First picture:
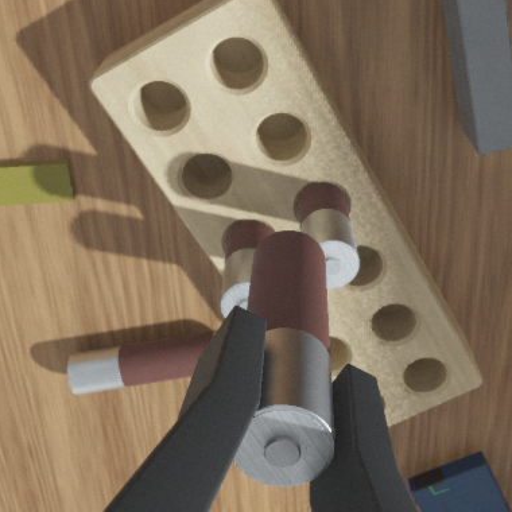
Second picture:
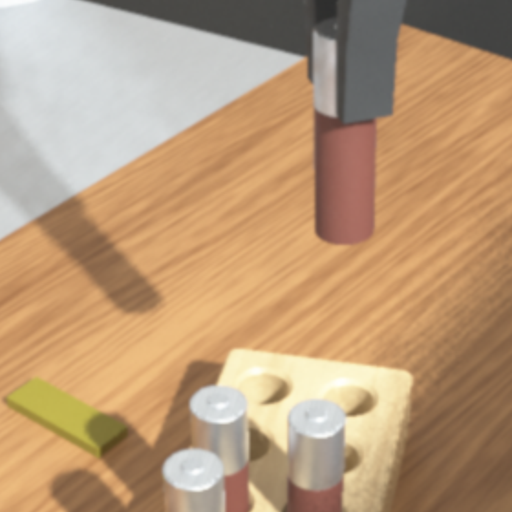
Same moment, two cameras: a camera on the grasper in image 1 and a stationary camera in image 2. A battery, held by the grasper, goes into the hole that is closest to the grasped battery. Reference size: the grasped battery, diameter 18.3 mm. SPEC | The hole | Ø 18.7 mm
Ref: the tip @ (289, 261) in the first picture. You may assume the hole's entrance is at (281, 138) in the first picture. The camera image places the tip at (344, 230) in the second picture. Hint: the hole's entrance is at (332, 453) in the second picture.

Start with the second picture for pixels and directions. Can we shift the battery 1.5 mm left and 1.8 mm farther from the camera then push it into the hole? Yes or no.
No. That move goes the wrong way. Swing the battery's rear end 3° closer to the camera, pivoting on its tip. Move the battery 1.5 mm left and 1.8 mm closer to the camera. Then slide it straight in.
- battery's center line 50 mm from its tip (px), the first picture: (284, 391)
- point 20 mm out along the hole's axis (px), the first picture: (282, 160)
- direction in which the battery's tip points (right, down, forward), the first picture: [0.01, -0.40, 0.91]
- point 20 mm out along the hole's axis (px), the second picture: (333, 409)
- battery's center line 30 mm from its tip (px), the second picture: (345, 141)
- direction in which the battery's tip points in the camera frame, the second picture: [0.04, 0.79, 0.61]
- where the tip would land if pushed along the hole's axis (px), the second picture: (336, 450)
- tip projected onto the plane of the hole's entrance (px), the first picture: (281, 132)
